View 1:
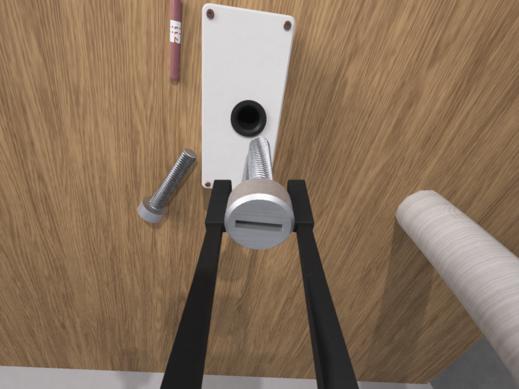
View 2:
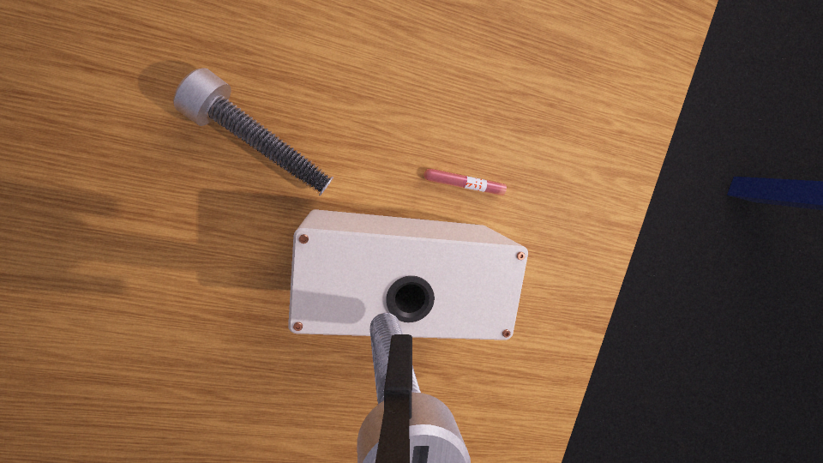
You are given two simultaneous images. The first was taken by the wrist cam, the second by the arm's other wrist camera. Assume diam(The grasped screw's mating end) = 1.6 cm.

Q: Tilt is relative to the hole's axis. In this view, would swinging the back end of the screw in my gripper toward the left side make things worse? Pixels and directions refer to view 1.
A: Yes

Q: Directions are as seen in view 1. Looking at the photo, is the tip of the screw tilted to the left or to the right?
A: To the right.

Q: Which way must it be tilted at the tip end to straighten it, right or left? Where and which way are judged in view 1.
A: left

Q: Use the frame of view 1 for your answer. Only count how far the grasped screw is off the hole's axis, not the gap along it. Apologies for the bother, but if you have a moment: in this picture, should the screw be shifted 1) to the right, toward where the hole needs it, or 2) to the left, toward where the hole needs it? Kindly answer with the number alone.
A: 2

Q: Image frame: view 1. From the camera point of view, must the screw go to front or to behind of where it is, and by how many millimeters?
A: To front, 17.0 mm
